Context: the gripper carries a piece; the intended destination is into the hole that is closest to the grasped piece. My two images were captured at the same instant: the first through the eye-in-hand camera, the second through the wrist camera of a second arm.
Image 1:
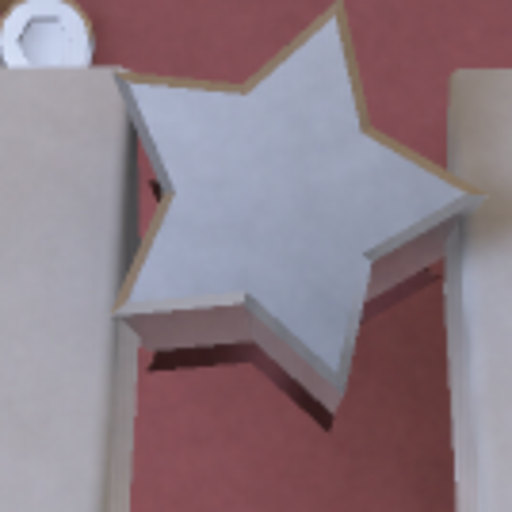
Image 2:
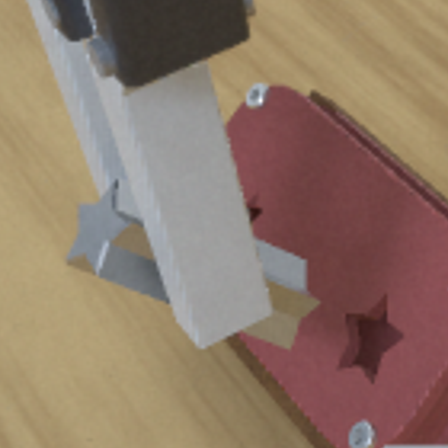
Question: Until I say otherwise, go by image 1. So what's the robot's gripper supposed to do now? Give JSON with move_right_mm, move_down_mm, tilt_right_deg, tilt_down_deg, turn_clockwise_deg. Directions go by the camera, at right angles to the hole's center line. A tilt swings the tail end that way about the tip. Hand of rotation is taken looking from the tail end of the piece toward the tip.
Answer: {"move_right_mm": -0.2, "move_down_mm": 0.0, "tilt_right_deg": 0, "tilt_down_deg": 0, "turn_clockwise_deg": 0}
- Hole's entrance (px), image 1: [278, 275]
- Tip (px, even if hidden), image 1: [281, 254]
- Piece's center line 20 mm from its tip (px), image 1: [279, 225]
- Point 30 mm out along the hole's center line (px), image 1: [275, 236]
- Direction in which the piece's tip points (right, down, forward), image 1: [0.06, 0.20, 0.98]
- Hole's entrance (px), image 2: [369, 339]
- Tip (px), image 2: [289, 306]
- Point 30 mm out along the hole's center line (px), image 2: [231, 283]
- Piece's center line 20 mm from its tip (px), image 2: [191, 266]
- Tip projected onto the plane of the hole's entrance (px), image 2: [368, 338]
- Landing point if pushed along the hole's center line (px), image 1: [282, 276]
